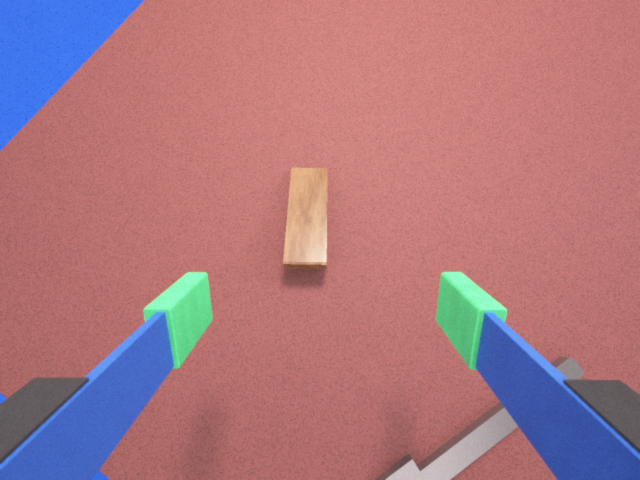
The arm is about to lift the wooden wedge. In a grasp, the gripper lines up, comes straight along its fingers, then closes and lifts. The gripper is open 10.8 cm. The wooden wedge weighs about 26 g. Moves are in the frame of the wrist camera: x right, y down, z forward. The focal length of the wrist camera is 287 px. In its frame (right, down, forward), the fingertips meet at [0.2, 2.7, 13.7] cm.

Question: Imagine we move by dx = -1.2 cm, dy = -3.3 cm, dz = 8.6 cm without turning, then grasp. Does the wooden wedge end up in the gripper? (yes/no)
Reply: no

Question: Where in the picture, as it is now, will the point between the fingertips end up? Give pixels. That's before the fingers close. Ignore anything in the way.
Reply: [307, 232]
